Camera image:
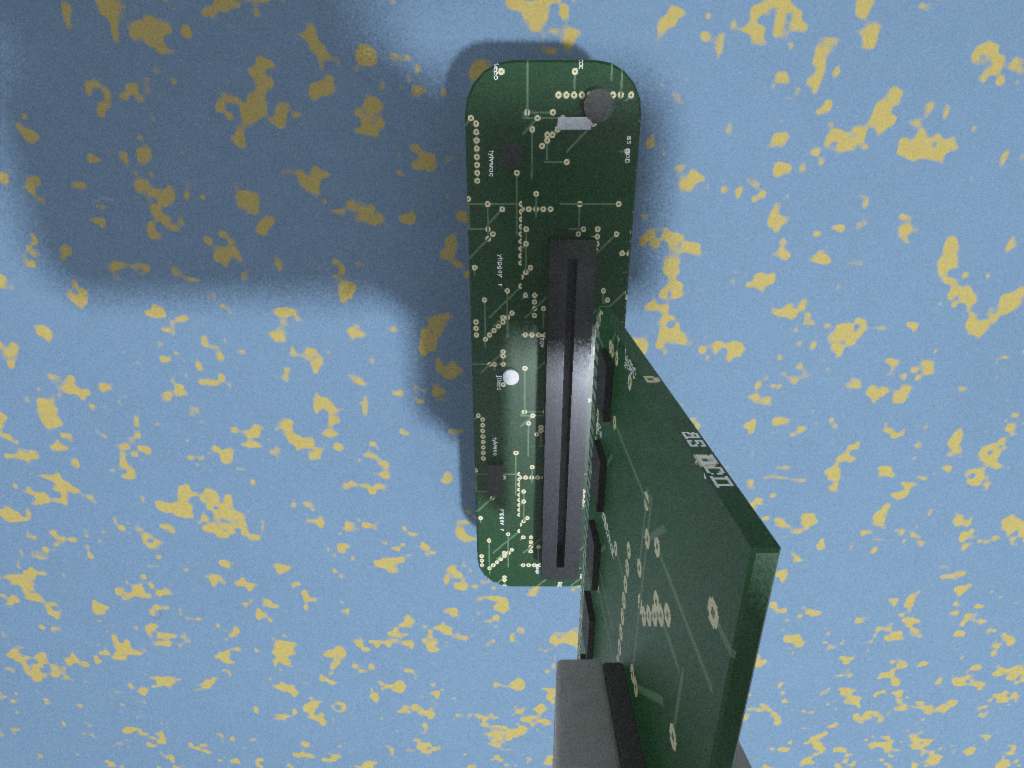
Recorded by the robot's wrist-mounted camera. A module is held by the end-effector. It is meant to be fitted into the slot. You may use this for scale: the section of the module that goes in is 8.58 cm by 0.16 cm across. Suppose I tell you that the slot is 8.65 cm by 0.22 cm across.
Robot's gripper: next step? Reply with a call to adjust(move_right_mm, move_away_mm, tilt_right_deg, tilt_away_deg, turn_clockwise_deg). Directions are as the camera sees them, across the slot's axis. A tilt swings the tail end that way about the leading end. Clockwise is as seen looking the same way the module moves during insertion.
adjust(-0.1, 0.2, 0, 0, 0)
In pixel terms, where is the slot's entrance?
[565, 430]
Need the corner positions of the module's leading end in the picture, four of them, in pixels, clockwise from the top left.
[596, 316], [606, 316], [581, 700], [574, 700]
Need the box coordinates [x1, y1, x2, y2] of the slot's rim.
[556, 265, 577, 563]
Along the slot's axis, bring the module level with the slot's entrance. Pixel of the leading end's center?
[565, 429]
